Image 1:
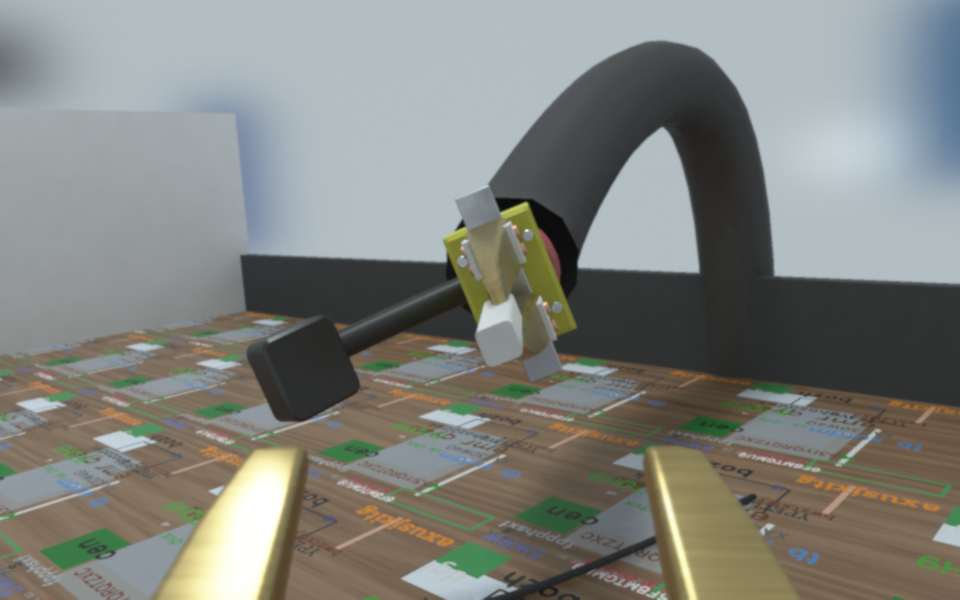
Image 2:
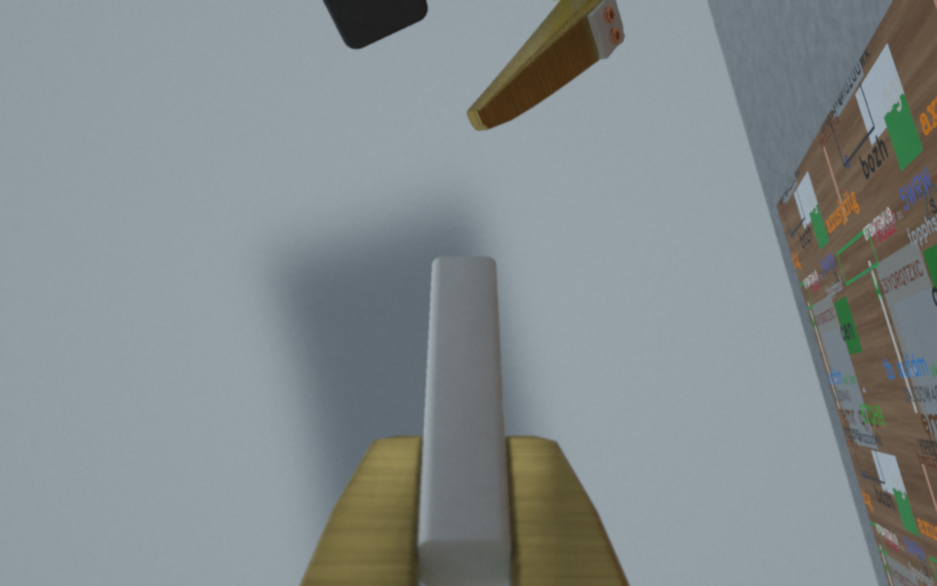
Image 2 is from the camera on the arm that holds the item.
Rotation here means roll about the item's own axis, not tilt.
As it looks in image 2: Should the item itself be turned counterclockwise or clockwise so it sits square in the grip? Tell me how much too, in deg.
counterclockwise, 0.1°
